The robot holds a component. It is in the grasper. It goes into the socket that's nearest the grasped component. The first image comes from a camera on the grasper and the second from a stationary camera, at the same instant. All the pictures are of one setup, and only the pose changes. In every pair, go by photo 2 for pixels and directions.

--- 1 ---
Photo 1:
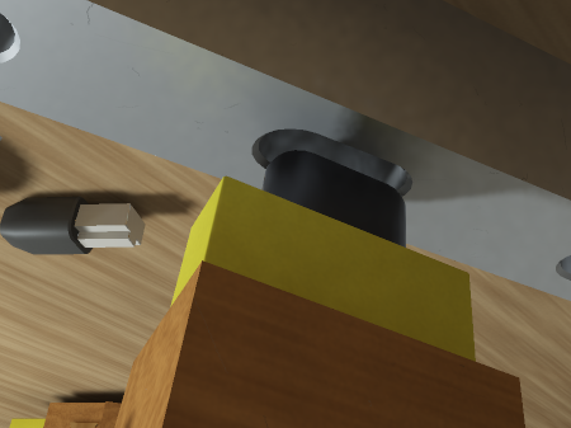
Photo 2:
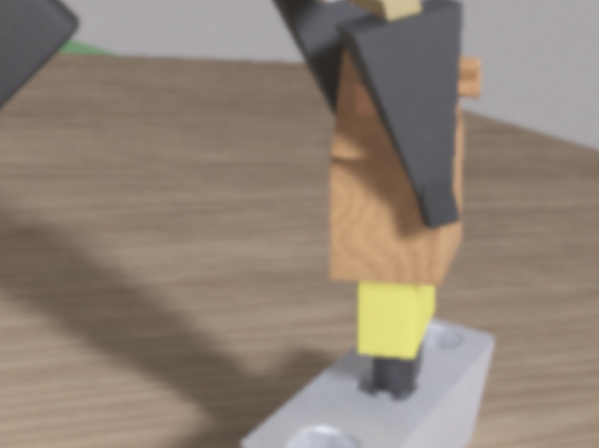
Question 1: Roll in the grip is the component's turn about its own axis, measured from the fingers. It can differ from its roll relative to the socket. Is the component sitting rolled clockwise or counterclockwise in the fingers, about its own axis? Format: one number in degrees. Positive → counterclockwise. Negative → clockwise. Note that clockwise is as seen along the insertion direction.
-25
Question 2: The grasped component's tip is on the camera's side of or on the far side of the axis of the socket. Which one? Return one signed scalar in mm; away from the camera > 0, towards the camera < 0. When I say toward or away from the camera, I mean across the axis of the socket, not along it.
2
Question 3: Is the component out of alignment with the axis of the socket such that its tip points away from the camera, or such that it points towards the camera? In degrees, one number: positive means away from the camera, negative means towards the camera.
5
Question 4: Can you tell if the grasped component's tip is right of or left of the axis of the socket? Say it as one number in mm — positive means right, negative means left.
2
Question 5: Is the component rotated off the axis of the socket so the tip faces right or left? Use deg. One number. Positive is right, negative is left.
11

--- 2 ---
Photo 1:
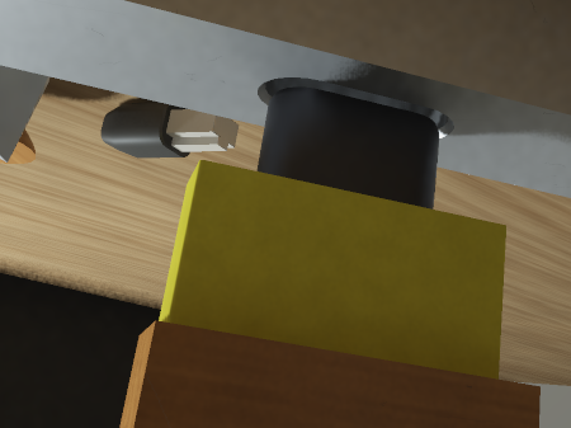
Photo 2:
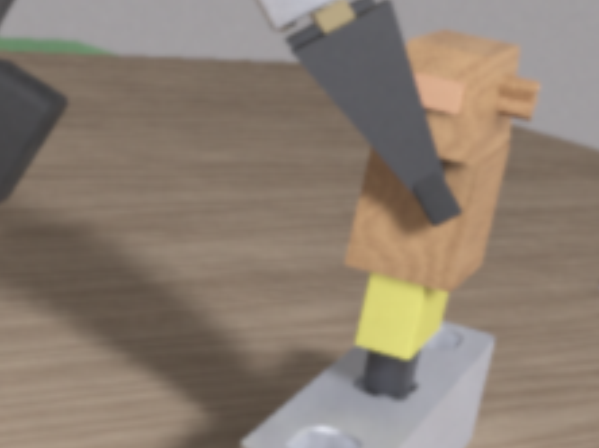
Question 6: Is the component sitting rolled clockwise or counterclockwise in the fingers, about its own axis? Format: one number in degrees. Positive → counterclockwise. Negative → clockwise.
-16
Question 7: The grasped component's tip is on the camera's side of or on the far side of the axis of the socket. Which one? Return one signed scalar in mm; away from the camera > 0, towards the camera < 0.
0
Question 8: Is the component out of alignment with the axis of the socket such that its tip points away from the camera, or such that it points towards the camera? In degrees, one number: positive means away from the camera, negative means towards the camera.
0
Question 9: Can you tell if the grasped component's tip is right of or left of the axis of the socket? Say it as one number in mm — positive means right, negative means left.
0
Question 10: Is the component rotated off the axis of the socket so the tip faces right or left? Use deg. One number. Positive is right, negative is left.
0

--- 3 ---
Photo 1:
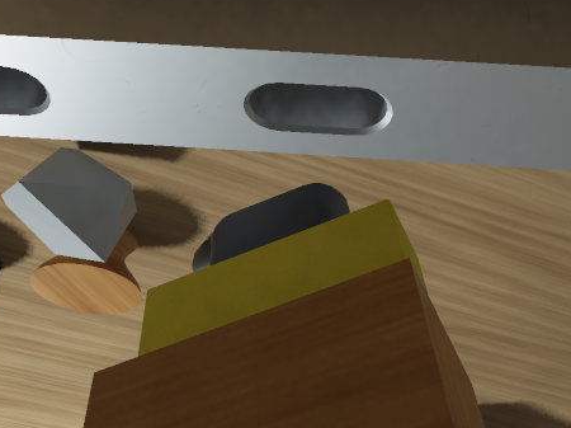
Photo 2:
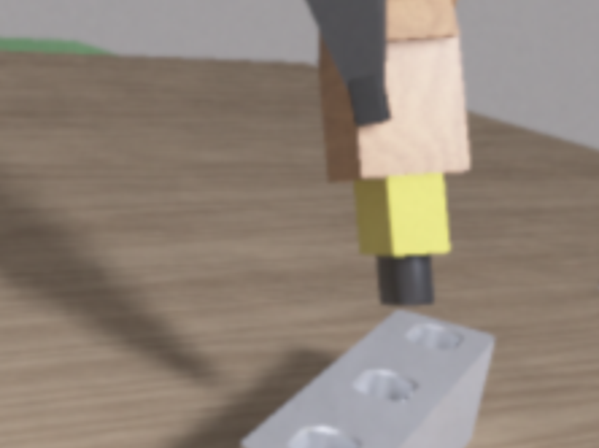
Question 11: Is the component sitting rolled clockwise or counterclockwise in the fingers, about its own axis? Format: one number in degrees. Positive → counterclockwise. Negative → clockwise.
26
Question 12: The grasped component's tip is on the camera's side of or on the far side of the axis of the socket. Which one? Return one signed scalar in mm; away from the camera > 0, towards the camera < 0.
-6
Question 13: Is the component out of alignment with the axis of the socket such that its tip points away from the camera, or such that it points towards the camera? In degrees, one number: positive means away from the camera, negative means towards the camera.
-11
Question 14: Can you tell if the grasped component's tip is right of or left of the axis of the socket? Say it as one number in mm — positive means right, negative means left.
1
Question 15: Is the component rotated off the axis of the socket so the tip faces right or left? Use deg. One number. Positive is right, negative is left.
17

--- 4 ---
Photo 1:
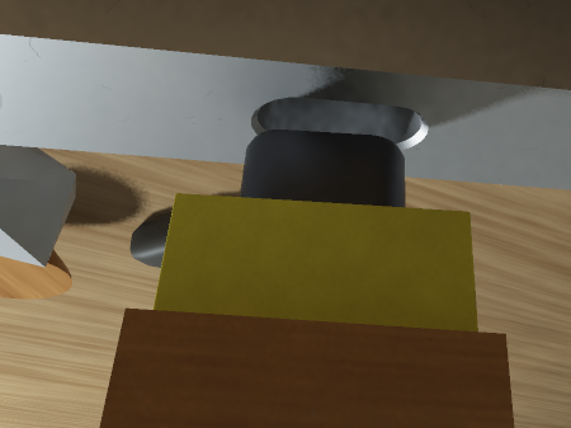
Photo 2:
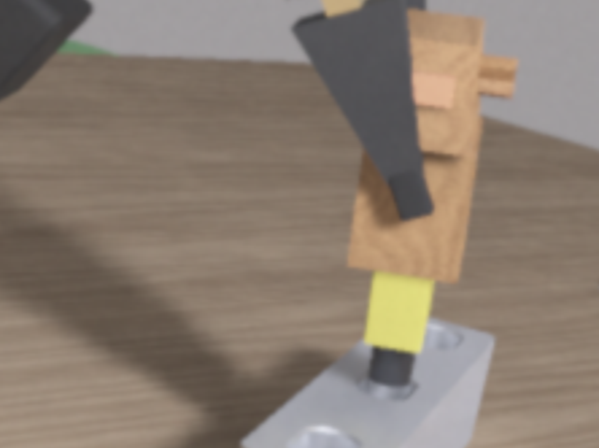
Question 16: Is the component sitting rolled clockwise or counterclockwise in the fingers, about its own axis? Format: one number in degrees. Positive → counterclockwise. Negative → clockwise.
0
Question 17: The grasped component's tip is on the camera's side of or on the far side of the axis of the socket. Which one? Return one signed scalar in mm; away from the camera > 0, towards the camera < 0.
-2
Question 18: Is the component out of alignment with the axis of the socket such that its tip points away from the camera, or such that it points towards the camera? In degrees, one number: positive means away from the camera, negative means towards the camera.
4
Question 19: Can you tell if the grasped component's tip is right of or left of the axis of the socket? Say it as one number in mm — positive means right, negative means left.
1
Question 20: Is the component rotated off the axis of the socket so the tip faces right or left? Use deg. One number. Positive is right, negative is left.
5

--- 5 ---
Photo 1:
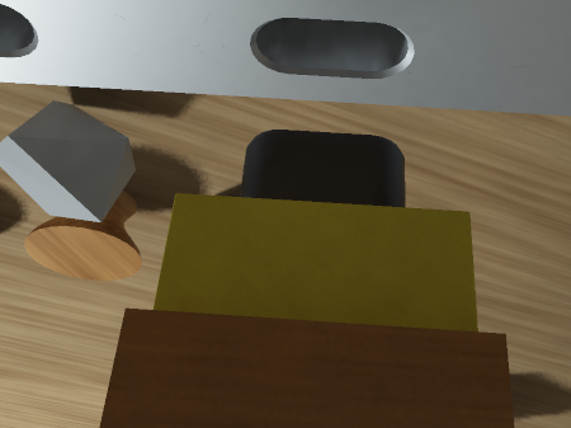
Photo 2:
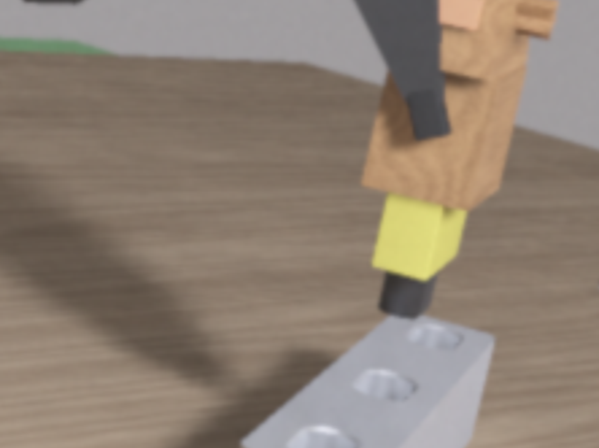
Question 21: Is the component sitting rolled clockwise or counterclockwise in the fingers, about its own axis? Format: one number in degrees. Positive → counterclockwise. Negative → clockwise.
0
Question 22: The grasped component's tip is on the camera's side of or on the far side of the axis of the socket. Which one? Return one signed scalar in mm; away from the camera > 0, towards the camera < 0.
0
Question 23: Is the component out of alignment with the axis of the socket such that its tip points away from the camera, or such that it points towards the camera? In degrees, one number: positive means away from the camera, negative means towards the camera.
0
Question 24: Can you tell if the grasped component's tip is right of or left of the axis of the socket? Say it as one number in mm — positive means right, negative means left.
0
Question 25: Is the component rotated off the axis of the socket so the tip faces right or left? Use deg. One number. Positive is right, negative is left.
0

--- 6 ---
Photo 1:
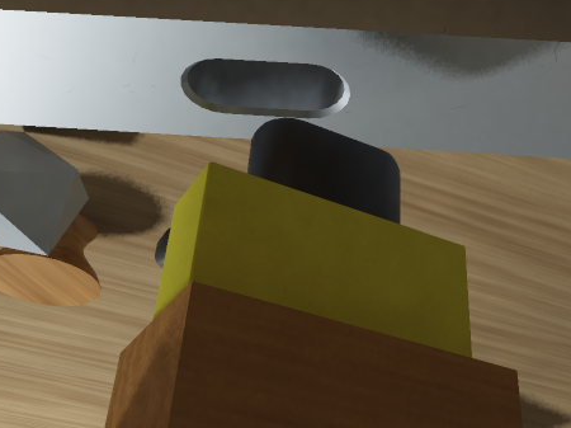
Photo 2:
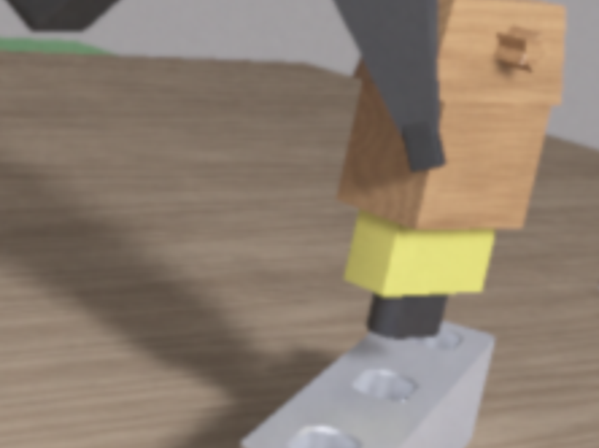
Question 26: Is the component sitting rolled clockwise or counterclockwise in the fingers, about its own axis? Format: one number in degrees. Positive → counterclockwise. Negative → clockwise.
-27
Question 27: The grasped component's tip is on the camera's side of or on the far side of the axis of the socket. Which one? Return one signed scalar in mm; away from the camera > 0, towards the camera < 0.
11
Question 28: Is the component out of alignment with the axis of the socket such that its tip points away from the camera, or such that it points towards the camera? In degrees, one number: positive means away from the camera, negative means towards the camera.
0
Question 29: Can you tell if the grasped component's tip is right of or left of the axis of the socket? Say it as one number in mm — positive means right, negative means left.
1
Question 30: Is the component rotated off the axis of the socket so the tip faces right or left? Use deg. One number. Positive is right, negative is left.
0
